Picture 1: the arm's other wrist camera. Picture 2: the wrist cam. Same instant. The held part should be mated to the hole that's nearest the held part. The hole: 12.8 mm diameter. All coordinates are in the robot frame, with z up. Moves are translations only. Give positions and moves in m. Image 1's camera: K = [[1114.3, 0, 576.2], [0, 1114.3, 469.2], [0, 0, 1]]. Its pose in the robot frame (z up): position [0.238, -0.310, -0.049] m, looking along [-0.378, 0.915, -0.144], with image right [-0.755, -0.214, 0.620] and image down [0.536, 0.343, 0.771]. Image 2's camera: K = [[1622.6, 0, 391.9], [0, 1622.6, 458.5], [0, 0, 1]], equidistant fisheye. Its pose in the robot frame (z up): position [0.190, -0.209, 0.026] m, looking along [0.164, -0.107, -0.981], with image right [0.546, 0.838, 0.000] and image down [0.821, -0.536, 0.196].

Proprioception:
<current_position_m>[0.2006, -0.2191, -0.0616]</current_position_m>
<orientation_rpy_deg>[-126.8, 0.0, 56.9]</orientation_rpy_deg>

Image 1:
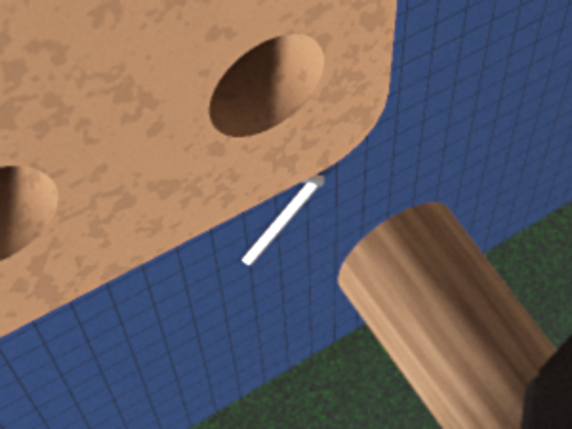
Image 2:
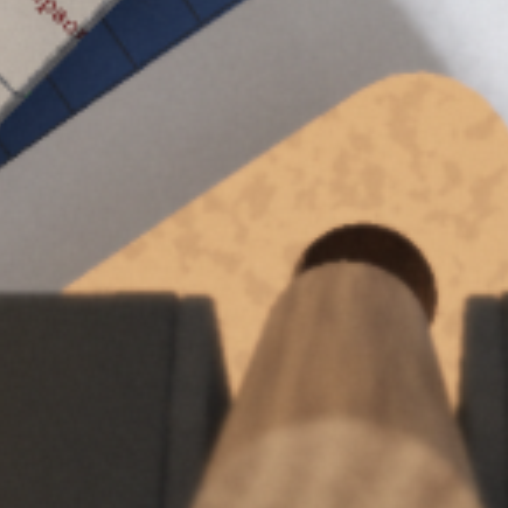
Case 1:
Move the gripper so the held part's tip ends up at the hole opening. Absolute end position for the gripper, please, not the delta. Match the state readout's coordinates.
[0.1998, -0.2177, -0.0830]
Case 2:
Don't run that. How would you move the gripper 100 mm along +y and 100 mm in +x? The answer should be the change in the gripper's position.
[0.1000, 0.1000, 0.0000]
